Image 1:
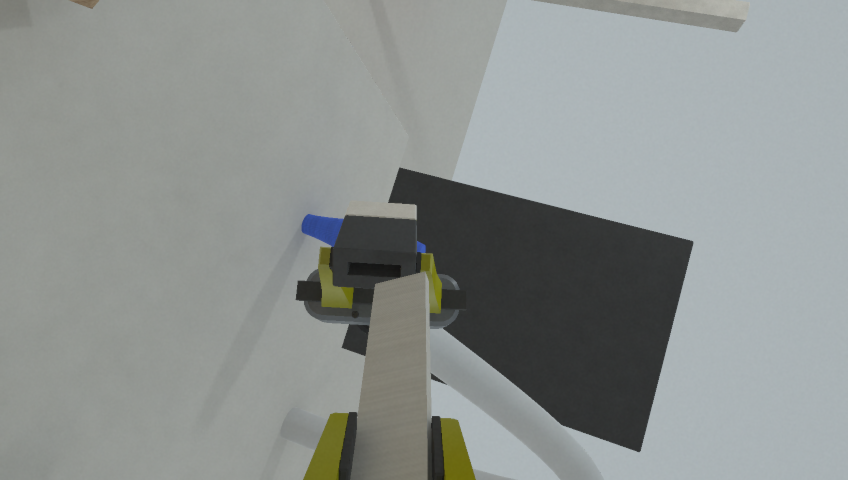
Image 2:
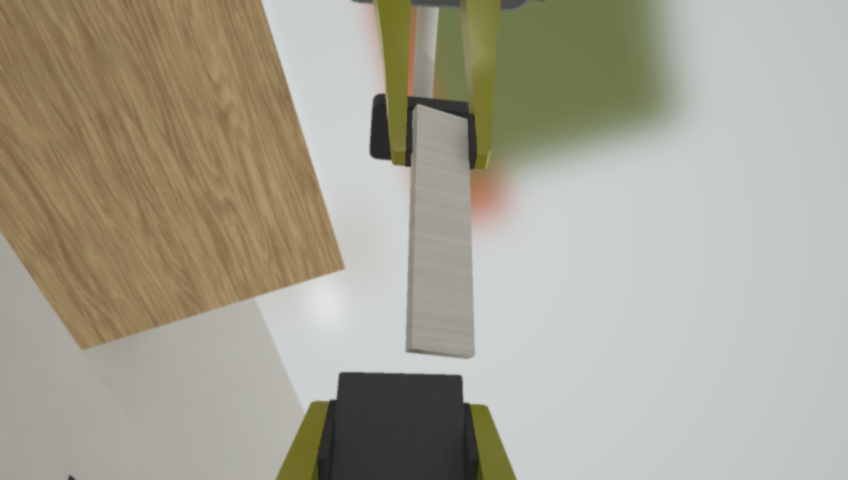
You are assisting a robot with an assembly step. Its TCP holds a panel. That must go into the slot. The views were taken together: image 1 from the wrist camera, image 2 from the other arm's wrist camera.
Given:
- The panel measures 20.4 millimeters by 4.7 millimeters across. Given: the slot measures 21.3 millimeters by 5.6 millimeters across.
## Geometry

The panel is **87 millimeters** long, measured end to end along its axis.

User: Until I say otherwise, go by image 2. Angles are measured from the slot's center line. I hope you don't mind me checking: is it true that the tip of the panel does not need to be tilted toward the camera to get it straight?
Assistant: No

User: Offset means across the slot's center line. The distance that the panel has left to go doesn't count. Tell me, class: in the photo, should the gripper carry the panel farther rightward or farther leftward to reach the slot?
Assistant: It should carry it farther leftward.

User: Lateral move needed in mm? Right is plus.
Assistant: -11 mm
